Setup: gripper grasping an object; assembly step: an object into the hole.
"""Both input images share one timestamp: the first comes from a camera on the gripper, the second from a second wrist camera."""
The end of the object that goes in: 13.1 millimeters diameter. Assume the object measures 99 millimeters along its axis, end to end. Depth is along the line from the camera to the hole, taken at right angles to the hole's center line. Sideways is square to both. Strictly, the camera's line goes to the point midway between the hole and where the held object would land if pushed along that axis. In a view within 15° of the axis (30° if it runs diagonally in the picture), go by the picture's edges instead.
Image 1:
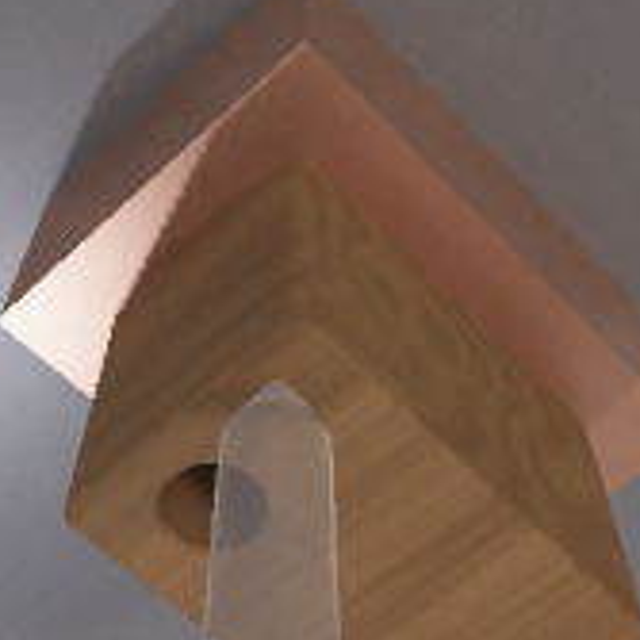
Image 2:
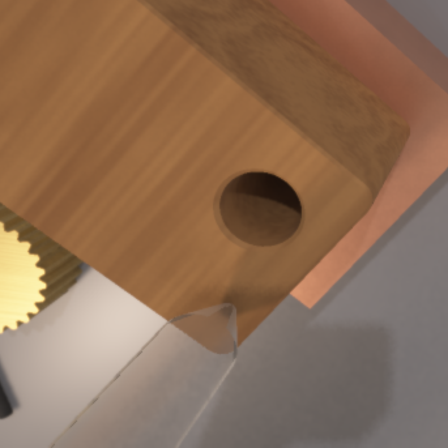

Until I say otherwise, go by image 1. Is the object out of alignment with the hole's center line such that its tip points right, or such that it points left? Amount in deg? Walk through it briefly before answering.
Tip at [277, 390]
30 mm back along its center line: [273, 549]
If it were straight, that would be at [270, 550]
The difference has a component of 3.2 px right
At about 9.55 px/mm, that's 3.2 / 9.55 = 0.3 mm
Its tail end leans asin(0.3 / 30) = 1° that way, so its tip points left
Answer: Left, 1 deg
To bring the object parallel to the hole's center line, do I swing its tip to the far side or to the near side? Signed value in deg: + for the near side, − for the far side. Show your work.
If it were straight, the object would be seen about 34° from end-on
It's seen about 33° from end-on
Its tail end leans 34 - 33 = 1° to the near side, so its tip points to the far side
Answer: 1
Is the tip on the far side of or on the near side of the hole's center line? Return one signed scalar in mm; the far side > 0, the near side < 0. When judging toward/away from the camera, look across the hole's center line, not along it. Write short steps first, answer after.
Image 1: tip at [277, 390], hole at [213, 510]
Image 2: tip at [227, 310], hole at [259, 211]
Let g be the gap along the axis, d the offset away from image 1's camera, and s the offset to the right in image 1
s ≈ 6.9 mm
In image 1 it looks -15.4 mm out along the axis: 0.63 g + 0.78 d - 0.02 s = -15.4
In image 2 it looks 16.7 mm out along the axis: 0.49 g - 0.63 d + 0.6 s = 16.7
Solving: g = 0.2 mm, d = -19.8 mm
Answer: -19.8
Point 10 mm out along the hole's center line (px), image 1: [208, 561]
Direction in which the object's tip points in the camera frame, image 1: [0.00, -0.46, 0.89]
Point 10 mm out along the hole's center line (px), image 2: [236, 234]
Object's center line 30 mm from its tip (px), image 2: [133, 427]
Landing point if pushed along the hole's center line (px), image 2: [227, 310]
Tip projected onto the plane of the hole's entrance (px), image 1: [277, 389]
